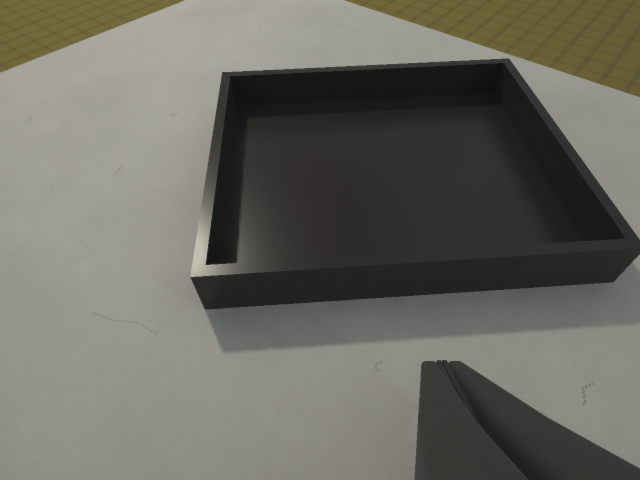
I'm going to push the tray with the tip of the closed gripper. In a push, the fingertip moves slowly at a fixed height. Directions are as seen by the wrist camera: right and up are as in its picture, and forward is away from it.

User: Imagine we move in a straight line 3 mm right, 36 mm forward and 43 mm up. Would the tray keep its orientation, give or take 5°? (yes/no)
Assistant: yes
